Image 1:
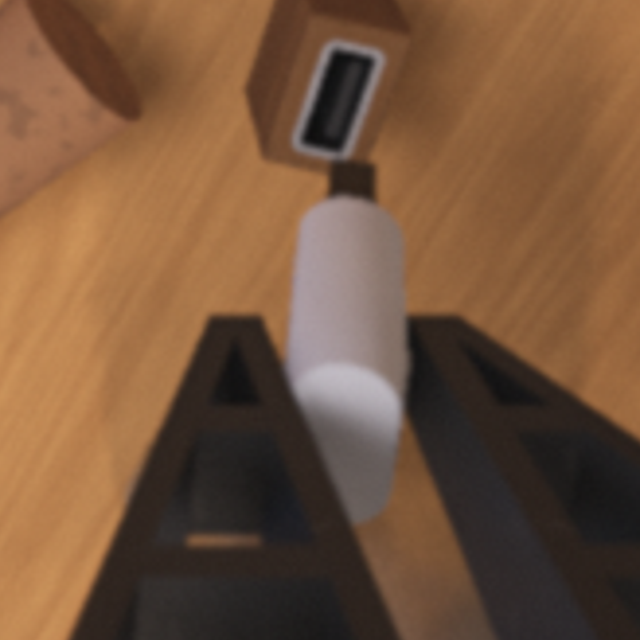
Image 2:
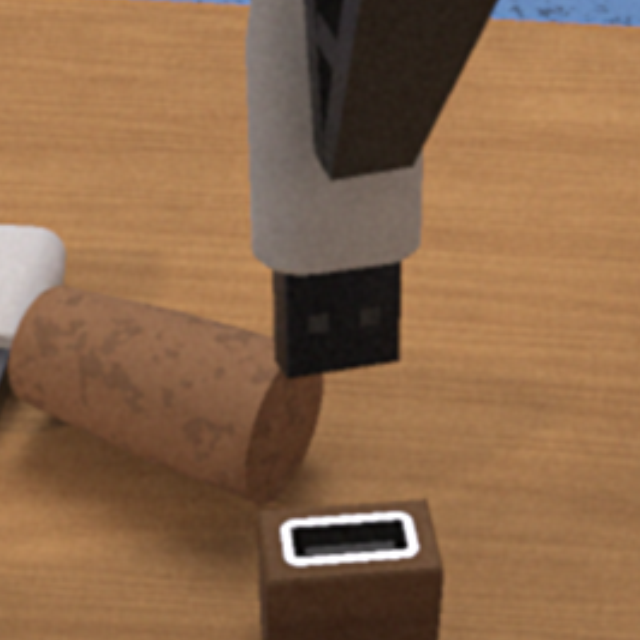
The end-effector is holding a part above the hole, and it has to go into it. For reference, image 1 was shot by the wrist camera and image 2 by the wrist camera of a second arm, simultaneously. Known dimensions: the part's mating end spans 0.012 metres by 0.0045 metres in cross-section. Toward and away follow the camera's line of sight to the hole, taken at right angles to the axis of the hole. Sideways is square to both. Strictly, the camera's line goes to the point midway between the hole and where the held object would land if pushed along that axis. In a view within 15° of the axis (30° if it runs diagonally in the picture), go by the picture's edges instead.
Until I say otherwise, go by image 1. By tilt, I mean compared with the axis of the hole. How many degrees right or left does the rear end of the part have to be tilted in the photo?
9° right.
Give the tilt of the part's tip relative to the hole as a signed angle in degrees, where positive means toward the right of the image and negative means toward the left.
+9°
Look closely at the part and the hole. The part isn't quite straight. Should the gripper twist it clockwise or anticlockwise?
clockwise
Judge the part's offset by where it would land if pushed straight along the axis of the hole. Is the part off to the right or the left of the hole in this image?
The left
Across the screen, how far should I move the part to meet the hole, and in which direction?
2.8 mm to the right
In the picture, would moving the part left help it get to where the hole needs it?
No
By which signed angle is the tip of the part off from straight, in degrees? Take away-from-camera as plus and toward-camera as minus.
+7°
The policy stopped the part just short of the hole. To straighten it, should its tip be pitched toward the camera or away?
Its tip should be pitched toward the camera.
